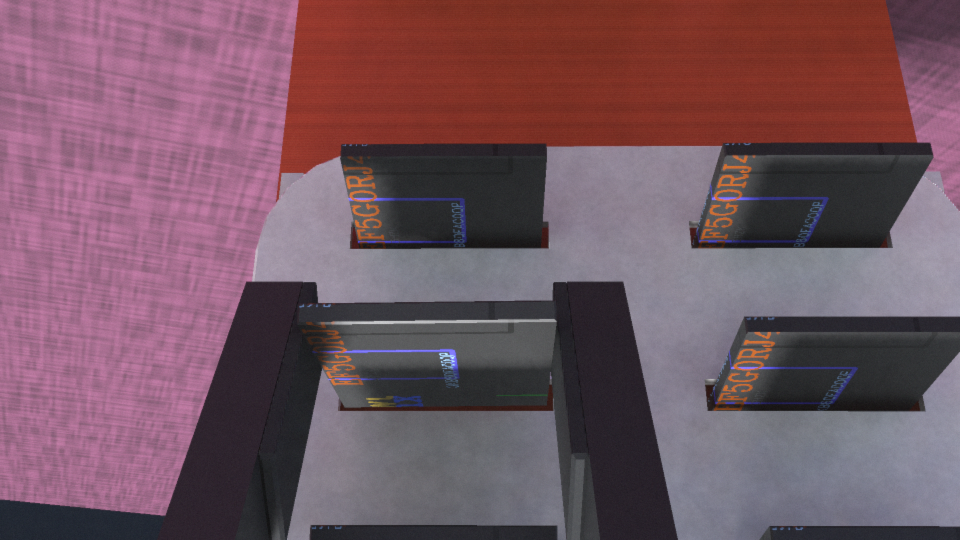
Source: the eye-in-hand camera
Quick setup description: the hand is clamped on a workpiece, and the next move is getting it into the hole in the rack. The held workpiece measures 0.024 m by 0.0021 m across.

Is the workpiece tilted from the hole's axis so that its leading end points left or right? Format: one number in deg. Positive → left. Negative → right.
-2

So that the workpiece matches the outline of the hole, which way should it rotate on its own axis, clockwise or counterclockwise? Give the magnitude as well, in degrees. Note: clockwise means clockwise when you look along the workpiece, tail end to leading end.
0 deg

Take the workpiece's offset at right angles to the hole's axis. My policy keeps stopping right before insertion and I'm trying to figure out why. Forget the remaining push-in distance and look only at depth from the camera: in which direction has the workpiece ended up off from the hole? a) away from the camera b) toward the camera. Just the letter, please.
b

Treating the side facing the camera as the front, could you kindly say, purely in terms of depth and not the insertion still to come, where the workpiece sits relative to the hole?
In front of it

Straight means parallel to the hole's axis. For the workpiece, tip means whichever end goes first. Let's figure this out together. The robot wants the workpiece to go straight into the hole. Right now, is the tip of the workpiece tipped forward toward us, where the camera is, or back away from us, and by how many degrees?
Back away from us, 8 degrees.

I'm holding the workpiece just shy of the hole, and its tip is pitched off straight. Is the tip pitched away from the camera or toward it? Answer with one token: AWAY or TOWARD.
AWAY

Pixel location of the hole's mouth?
[446, 394]

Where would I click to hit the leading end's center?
[445, 398]

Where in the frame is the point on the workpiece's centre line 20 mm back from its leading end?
[434, 349]

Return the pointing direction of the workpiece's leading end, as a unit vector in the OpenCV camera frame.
[0.03, 0.36, 0.93]

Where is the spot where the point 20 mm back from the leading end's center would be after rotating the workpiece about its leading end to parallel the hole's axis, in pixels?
[437, 323]

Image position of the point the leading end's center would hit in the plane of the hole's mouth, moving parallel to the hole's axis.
[446, 405]

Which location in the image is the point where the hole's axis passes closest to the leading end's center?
[445, 387]
